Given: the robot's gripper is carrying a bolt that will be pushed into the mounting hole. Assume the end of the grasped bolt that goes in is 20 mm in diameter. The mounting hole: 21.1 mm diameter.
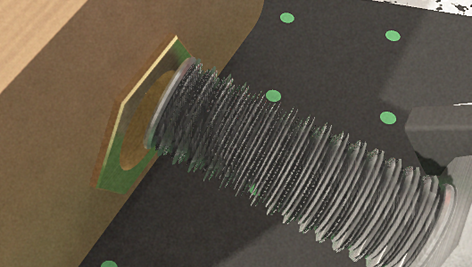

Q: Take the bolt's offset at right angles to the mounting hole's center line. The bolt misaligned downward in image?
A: No
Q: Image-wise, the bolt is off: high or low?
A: High
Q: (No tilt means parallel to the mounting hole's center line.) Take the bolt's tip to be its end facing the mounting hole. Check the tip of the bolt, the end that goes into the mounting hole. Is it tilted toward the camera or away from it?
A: Toward the camera
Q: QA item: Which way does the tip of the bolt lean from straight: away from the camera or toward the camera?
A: The tip leans 8° toward the camera.
